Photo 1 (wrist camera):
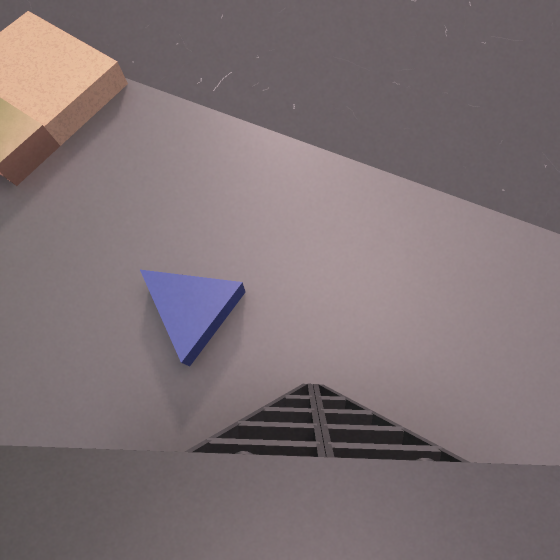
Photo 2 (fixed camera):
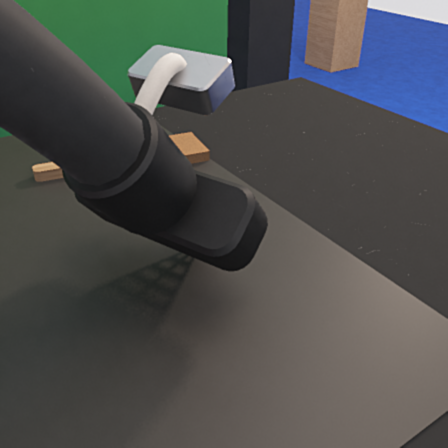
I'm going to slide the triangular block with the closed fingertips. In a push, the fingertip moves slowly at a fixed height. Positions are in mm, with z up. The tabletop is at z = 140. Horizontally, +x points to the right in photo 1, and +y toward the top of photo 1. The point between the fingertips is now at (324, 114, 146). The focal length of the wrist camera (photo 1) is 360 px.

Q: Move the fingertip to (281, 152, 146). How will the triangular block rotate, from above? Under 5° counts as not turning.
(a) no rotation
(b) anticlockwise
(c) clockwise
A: b

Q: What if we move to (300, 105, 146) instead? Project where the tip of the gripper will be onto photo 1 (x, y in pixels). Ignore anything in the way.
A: (240, 422)
